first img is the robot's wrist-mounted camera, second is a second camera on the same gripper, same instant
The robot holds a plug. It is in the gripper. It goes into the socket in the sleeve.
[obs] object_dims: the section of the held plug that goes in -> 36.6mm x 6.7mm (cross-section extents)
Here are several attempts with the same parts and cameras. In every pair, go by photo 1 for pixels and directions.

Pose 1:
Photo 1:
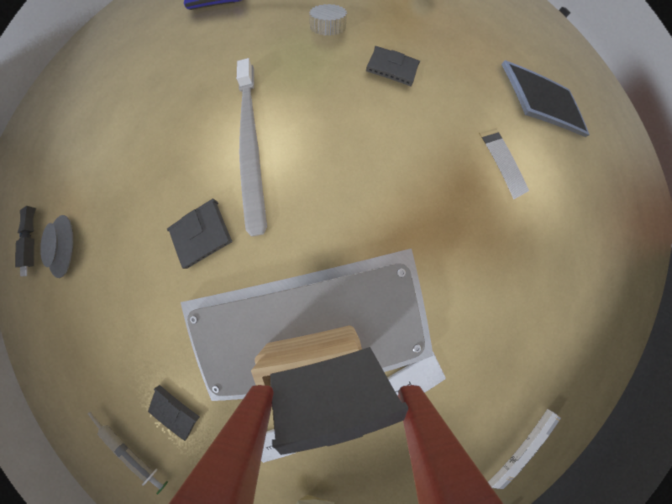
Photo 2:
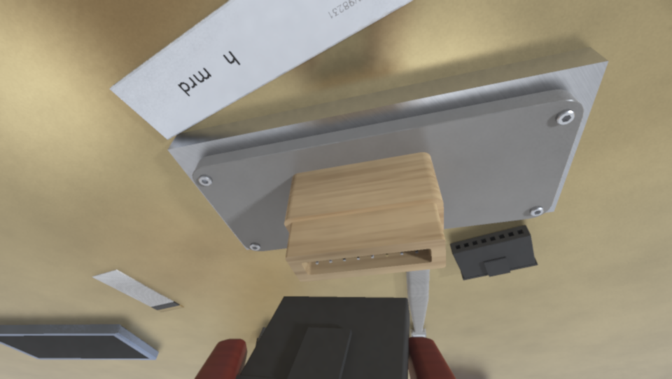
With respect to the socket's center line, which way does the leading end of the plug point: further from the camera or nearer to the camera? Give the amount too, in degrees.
21.8° nearer
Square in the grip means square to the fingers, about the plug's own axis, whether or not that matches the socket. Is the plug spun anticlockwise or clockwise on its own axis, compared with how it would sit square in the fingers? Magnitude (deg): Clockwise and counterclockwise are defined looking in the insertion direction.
9.9° anticlockwise
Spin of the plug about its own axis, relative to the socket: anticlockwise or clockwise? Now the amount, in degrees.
0.4° clockwise
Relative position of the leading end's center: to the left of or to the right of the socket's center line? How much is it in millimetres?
5.0 mm right

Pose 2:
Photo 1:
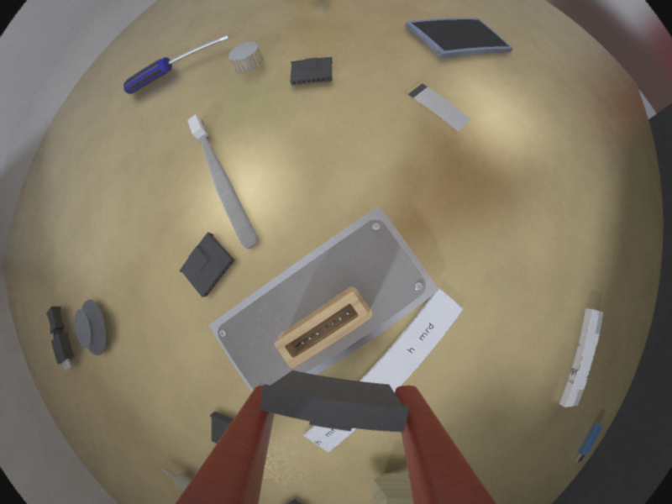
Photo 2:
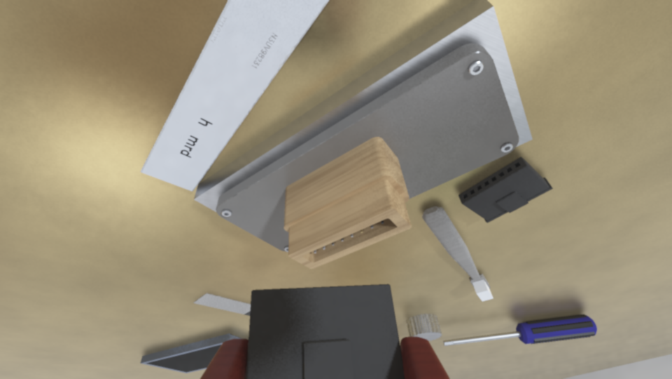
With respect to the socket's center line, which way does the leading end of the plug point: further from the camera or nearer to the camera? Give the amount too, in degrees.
9.1° further
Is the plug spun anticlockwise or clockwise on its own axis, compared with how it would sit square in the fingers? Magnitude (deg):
8.3° clockwise
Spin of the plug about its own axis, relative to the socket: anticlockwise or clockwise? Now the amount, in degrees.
42.4° clockwise
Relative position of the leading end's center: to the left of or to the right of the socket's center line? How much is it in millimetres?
14.0 mm right

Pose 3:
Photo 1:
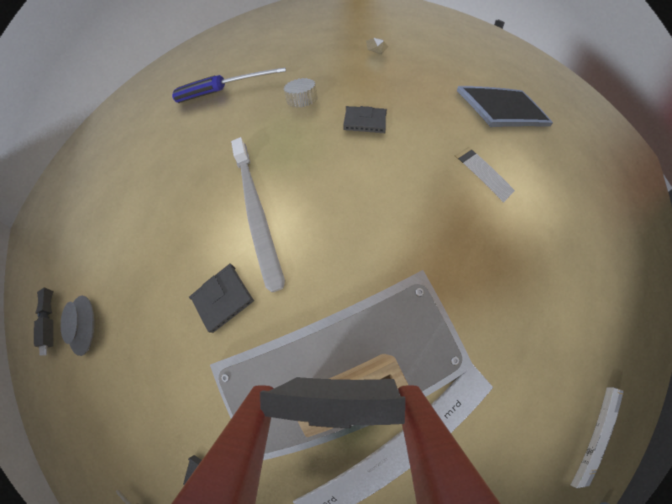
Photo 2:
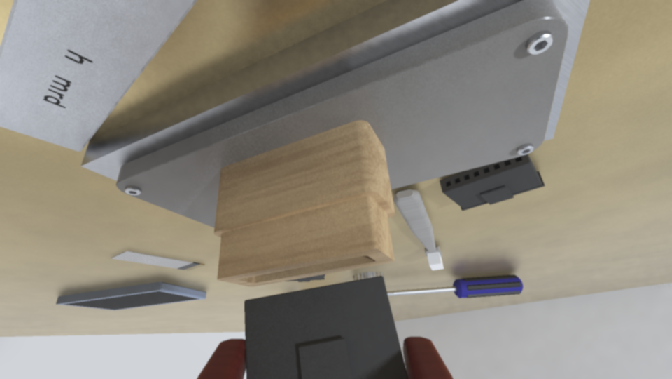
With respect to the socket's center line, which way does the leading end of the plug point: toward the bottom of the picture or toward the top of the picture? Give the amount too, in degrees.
3.1° up
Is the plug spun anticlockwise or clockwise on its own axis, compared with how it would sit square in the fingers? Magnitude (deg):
0.1° anticlockwise
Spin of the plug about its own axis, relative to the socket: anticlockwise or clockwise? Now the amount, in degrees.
24.9° clockwise
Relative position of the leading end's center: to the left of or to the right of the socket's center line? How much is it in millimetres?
2.5 mm left
